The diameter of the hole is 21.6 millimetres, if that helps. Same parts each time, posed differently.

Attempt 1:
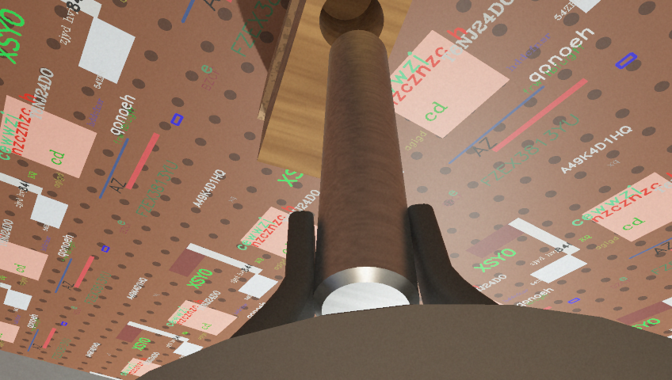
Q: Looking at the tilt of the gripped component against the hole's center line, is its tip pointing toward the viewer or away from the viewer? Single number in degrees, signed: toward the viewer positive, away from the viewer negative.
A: 5
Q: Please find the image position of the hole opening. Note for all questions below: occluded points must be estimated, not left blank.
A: [351, 21]
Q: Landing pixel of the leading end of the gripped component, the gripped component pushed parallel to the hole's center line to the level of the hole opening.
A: [352, 28]

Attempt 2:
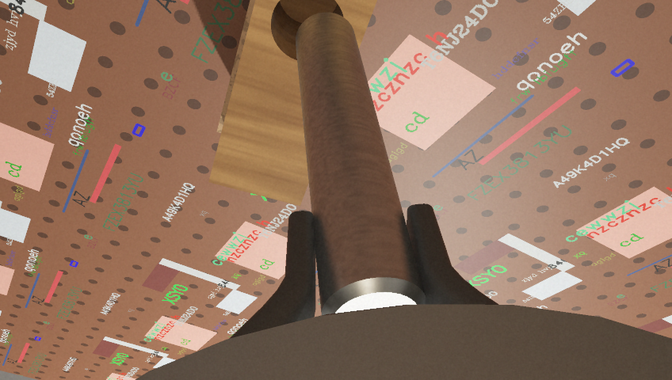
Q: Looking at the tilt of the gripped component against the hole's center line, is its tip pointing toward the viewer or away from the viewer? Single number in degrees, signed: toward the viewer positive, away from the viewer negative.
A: 10
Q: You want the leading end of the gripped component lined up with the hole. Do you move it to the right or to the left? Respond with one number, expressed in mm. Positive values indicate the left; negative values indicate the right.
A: 5
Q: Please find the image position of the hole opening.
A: [307, 26]
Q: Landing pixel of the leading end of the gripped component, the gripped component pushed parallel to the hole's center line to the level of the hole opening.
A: [324, 31]

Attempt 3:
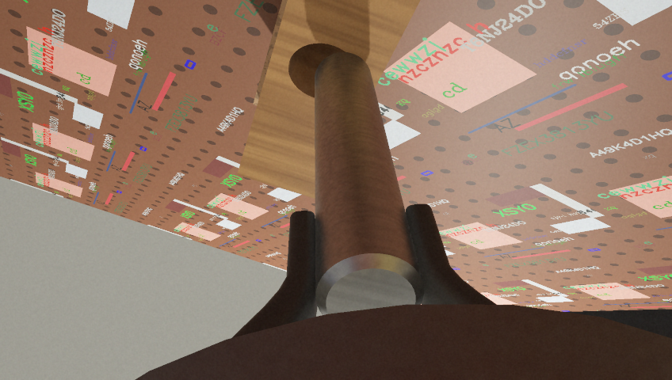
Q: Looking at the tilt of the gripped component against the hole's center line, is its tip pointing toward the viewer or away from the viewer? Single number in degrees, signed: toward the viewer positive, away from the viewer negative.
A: -20
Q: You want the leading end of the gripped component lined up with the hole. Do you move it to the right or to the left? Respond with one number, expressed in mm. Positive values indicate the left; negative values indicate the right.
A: 6
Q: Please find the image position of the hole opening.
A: [323, 72]
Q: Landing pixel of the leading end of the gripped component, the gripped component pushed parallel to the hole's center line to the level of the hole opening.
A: [343, 72]

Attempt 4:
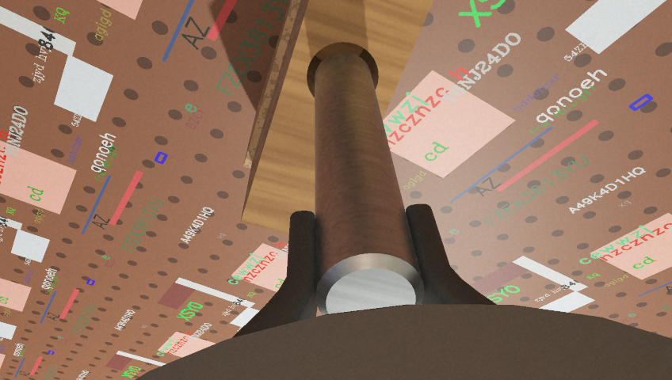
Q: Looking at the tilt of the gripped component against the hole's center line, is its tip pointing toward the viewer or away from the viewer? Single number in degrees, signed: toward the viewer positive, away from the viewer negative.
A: 0
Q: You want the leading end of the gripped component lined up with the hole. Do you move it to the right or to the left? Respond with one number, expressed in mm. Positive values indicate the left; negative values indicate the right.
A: 0
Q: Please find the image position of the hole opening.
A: [342, 77]
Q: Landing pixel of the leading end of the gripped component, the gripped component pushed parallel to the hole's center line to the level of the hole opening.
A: [342, 77]
